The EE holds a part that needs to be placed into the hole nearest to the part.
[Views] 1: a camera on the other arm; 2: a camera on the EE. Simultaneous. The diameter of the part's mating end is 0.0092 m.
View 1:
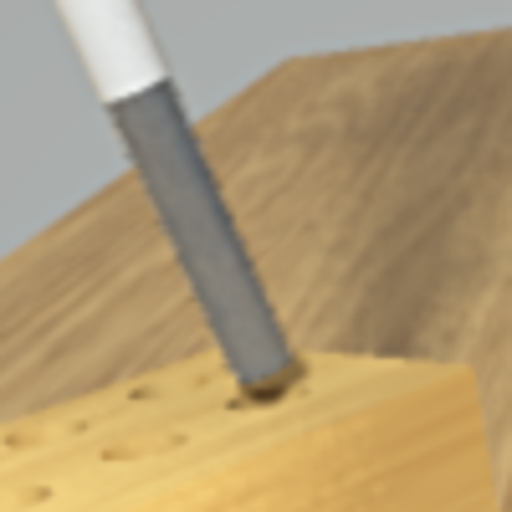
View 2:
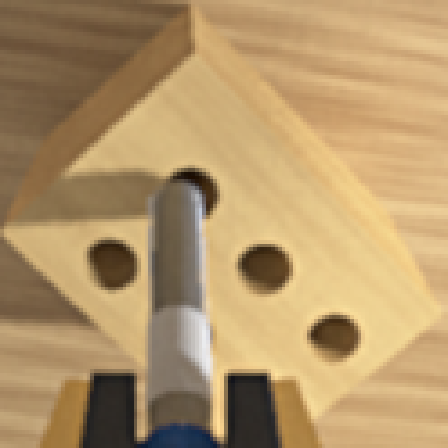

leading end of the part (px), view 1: (264, 369)
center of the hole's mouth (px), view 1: (268, 398)
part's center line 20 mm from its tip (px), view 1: (198, 223)
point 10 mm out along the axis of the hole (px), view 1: (252, 321)
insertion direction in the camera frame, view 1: [0.14, 0.91, 0.38]
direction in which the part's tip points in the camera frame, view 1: [0.34, 0.85, 0.40]
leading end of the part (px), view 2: (175, 200)
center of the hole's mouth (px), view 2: (190, 195)
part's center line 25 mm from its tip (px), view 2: (176, 281)
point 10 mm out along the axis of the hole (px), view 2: (190, 213)
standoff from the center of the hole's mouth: 0.3 cm
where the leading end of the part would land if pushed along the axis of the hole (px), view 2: (175, 194)
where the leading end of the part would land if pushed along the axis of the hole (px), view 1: (269, 392)
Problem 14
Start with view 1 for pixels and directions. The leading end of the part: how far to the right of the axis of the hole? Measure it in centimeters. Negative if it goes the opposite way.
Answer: 0.0
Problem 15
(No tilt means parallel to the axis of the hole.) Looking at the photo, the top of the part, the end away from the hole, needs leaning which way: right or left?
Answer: right
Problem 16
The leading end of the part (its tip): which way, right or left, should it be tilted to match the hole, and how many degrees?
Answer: Left, 12°
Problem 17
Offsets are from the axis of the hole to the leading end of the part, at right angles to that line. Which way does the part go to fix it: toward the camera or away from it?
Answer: Toward the camera, 3 mm.
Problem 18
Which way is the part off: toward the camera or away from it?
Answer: Away from the camera, 3 mm.
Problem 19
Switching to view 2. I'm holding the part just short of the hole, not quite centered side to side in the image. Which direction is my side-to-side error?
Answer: Leftward.
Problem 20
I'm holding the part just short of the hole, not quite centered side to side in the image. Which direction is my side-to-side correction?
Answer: Rightward.
